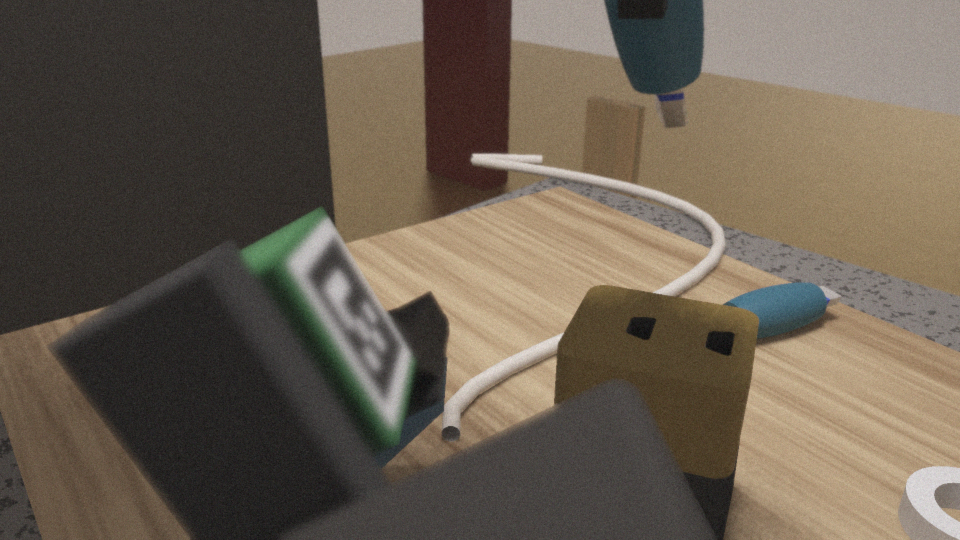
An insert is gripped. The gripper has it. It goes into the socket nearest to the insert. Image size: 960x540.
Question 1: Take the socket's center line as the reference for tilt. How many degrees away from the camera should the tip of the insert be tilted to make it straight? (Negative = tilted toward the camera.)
-18°
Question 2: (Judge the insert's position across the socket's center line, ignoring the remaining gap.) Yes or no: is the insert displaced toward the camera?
Yes
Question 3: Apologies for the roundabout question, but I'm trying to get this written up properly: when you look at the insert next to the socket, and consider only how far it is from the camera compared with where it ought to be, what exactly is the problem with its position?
It's too close to the camera
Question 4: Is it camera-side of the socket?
Yes.
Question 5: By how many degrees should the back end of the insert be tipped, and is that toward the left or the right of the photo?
13°, toward the right.
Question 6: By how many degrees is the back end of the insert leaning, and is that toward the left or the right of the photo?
13°, toward the left.
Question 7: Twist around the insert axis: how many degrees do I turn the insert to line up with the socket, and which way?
22°, clockwise
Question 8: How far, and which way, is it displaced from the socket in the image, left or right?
1.6 mm right
